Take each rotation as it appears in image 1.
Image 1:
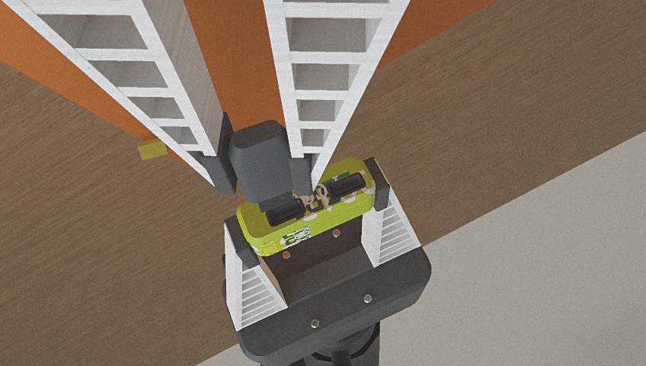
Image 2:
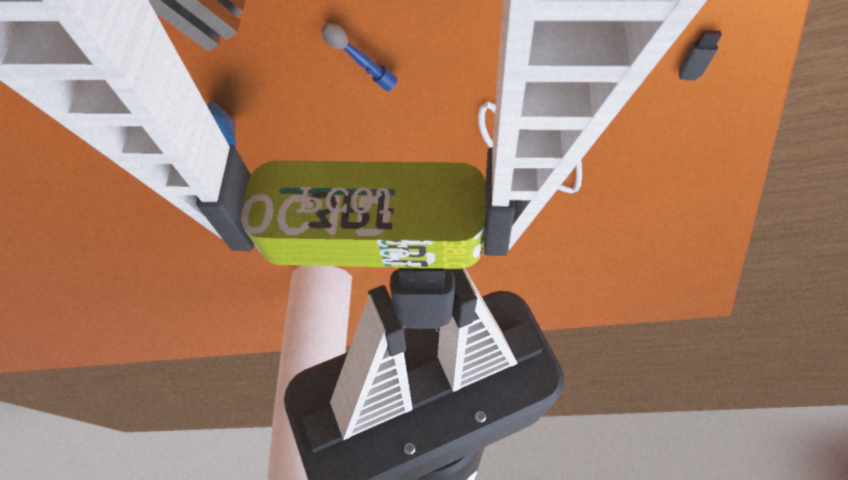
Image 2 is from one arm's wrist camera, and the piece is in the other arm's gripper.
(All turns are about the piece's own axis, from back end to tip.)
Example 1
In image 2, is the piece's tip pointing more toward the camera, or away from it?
Toward
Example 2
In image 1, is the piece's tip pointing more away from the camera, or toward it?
Away
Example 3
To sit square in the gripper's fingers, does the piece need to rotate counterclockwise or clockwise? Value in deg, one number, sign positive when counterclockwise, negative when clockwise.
-24
